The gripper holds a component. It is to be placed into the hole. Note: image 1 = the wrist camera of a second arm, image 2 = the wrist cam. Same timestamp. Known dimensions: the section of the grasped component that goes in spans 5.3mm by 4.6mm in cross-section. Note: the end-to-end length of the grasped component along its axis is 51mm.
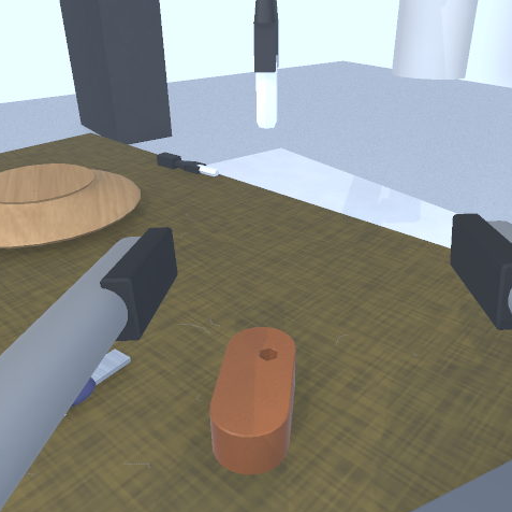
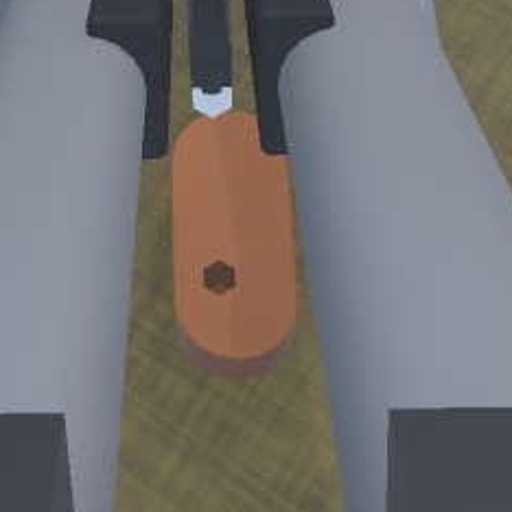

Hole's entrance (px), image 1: (268, 354)
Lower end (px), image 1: (267, 126)
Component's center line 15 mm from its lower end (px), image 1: (266, 59)
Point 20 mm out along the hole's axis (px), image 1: (268, 297)
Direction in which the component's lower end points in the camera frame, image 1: [0.00, 0.88, 0.48]
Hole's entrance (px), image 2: (219, 277)
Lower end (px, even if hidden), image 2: (212, 103)
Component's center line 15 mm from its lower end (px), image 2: (210, 44)
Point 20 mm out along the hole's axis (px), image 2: (217, 237)
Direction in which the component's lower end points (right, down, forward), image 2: [0.08, 0.53, 0.85]
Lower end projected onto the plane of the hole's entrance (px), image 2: (219, 277)
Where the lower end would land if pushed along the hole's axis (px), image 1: (268, 354)
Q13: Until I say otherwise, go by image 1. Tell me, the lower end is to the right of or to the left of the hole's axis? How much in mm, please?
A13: 0.0 mm
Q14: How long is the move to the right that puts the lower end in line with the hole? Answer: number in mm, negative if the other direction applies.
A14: 0.0
